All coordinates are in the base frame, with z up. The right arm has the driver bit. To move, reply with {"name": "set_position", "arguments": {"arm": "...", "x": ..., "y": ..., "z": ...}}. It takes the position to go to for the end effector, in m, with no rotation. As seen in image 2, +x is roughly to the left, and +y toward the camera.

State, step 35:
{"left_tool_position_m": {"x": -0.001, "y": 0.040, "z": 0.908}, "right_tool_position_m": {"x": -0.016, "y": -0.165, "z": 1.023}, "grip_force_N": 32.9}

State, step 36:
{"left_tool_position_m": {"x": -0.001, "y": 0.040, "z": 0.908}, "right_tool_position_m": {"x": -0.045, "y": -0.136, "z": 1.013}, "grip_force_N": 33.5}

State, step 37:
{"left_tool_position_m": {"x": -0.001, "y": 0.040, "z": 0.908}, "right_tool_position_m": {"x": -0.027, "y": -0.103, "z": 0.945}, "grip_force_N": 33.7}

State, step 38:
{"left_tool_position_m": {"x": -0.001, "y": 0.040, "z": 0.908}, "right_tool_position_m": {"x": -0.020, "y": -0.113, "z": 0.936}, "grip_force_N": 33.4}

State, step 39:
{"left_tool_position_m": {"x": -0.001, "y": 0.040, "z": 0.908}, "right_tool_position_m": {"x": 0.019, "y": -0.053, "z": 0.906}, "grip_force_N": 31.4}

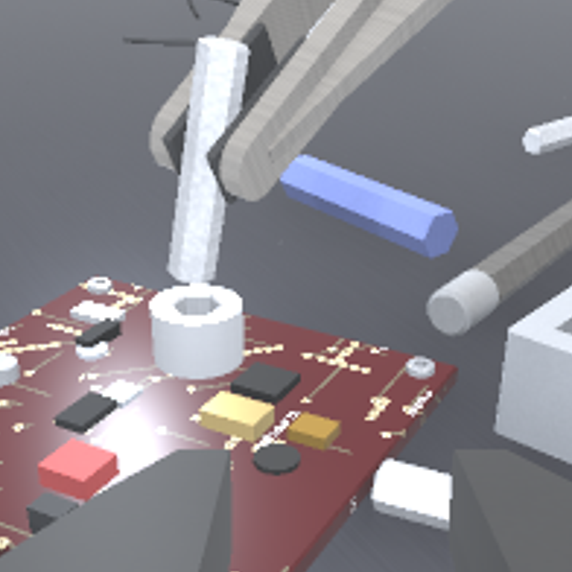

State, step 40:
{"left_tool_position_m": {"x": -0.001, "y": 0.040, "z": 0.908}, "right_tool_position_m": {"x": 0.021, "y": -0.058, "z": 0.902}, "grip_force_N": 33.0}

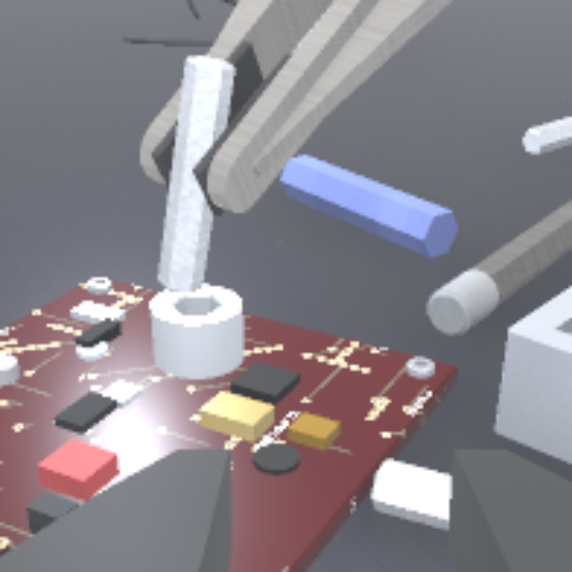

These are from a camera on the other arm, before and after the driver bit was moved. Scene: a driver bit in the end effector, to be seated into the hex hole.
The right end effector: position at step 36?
{"x": -0.045, "y": -0.136, "z": 1.013}
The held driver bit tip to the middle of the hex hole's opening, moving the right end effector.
{"name": "set_position", "arguments": {"arm": "right", "x": 0.018, "y": -0.054, "z": 0.900}}
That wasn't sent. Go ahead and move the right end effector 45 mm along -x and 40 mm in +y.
{"name": "set_position", "arguments": {"arm": "right", "x": -0.024, "y": -0.018, "z": 0.902}}
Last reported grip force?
33.0 N
